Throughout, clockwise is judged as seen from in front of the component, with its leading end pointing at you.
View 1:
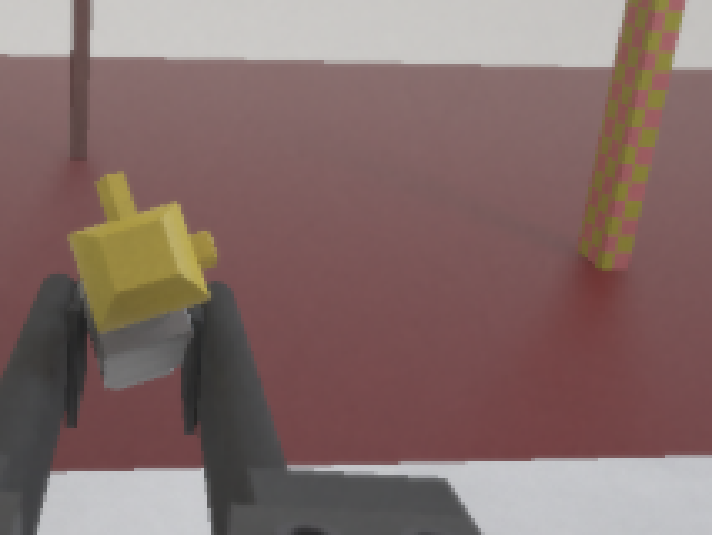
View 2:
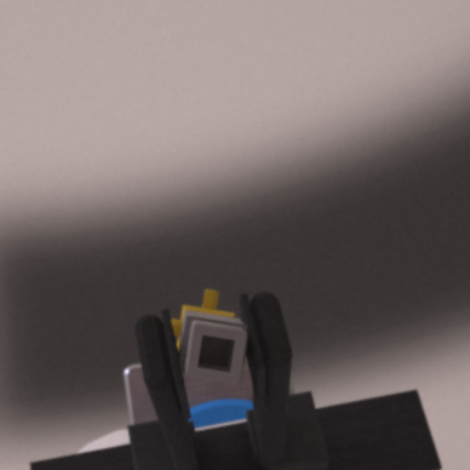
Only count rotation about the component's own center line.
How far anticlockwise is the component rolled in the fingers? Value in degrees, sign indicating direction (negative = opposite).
-20
